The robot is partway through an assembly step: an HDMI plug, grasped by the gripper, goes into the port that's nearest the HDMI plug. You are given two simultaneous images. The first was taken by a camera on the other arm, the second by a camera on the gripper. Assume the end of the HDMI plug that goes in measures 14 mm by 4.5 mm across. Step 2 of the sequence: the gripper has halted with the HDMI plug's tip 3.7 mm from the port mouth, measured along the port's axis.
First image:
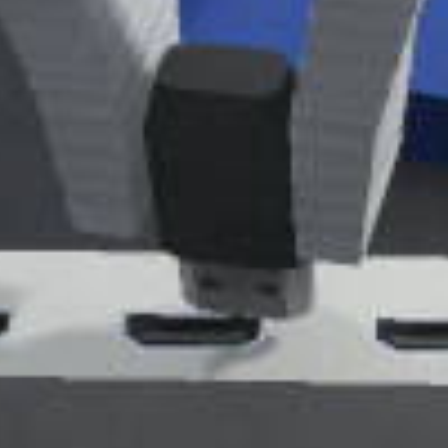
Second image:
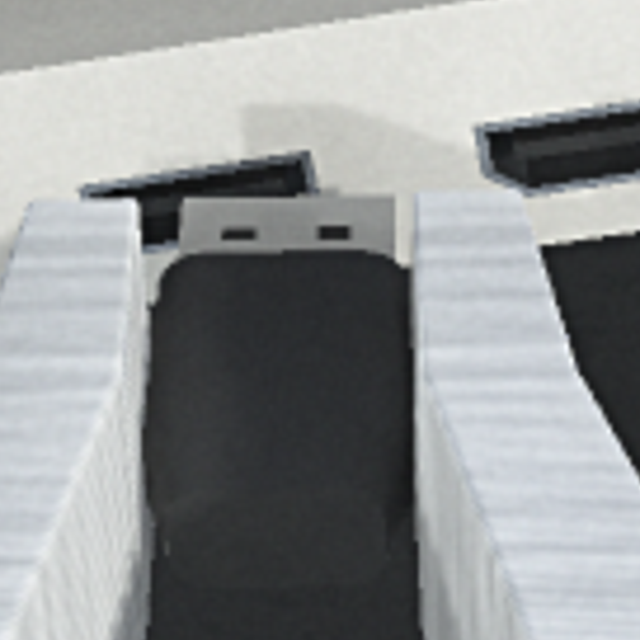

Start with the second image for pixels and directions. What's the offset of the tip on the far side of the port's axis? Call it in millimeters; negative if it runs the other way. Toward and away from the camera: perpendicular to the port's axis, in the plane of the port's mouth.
-2
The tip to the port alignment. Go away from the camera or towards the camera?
away
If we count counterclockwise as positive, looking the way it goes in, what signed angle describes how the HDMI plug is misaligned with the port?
-9.1°
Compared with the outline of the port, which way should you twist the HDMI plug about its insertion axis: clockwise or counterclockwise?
Twist it counterclockwise.
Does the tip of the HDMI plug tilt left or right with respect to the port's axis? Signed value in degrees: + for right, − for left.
0.9
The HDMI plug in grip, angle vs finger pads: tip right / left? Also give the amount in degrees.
right, 1.2°
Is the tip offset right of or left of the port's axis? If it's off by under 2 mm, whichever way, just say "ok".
right
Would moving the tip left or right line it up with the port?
left
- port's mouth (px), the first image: (192, 331)
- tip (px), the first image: (247, 304)
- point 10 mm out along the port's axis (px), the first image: (184, 259)
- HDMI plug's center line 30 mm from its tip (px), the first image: (222, 68)
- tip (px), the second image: (289, 221)
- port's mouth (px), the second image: (203, 206)
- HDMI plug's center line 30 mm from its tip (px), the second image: (275, 539)
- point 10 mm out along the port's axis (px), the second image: (197, 298)
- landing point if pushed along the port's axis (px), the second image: (290, 188)
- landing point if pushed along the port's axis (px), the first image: (249, 330)
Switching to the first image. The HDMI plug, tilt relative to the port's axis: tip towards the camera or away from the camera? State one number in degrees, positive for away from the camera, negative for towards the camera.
-0.1
